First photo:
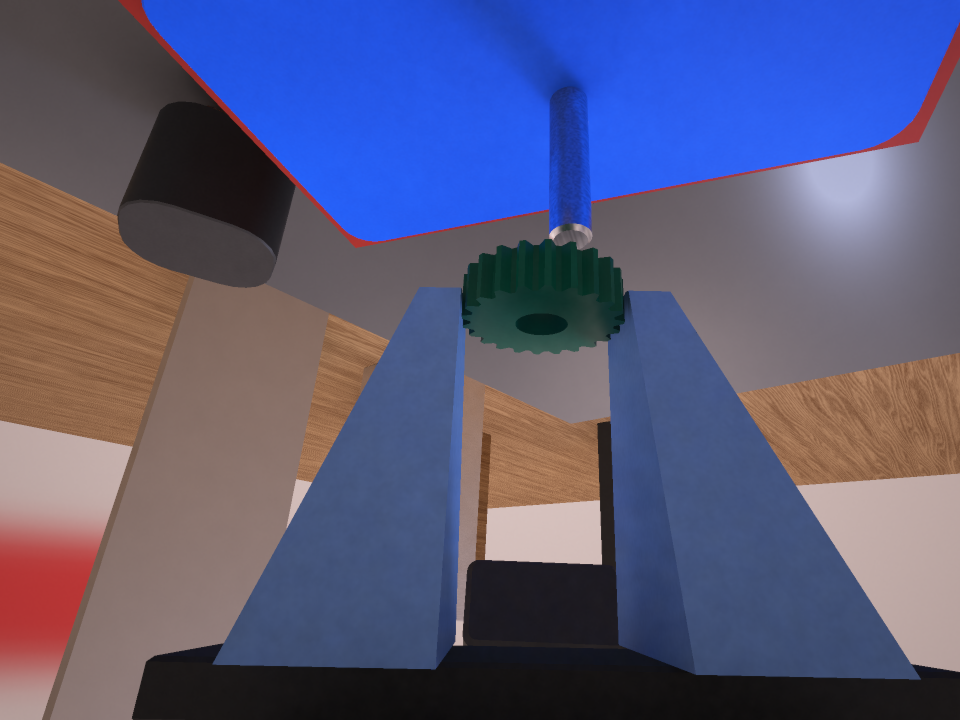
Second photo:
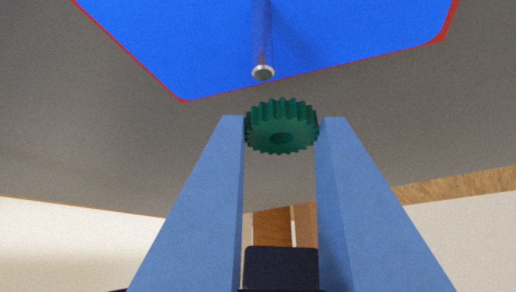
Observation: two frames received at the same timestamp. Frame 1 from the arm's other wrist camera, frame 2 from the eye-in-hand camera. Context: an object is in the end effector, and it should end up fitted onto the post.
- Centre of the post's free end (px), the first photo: (570, 240)
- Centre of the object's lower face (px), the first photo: (542, 283)
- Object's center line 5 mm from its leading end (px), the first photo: (541, 311)
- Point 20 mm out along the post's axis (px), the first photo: (572, 339)
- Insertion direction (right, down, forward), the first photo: [0.05, -0.91, 0.41]
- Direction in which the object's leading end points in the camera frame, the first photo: [0.05, -0.93, 0.36]
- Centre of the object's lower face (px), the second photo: (280, 120)
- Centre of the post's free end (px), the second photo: (263, 75)
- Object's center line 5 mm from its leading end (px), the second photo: (280, 132)
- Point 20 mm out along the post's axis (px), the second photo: (264, 125)
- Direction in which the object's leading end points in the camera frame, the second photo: [-0.01, -0.88, 0.47]
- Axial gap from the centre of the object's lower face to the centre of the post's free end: 13.8 mm
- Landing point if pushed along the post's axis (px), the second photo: (278, 88)
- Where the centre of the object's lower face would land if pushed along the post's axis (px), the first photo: (542, 214)
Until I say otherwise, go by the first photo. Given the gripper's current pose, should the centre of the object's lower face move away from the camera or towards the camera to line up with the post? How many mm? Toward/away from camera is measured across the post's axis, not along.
7.7 mm away
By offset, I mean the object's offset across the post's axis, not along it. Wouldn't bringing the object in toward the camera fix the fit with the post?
No
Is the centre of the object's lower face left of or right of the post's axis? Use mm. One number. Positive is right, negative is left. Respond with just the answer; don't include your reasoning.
-4.8
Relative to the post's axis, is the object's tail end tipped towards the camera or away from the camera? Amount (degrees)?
3° away
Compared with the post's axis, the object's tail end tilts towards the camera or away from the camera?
Away
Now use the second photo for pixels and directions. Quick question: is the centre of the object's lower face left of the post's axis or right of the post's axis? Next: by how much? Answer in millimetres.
5.2 mm right
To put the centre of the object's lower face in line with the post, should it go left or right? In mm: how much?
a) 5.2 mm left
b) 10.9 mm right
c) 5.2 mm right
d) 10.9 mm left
a
